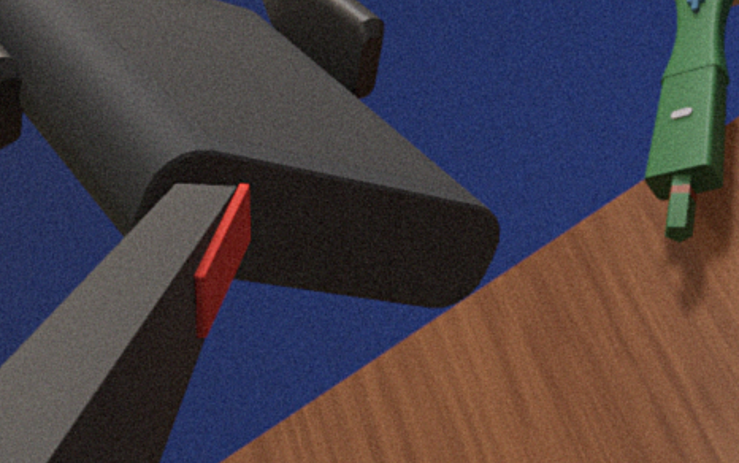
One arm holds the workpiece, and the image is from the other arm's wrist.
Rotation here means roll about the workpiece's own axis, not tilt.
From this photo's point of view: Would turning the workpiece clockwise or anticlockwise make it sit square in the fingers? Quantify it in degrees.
anticlockwise, 18°
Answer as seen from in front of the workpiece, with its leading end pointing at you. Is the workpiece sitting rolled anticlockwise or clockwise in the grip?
clockwise
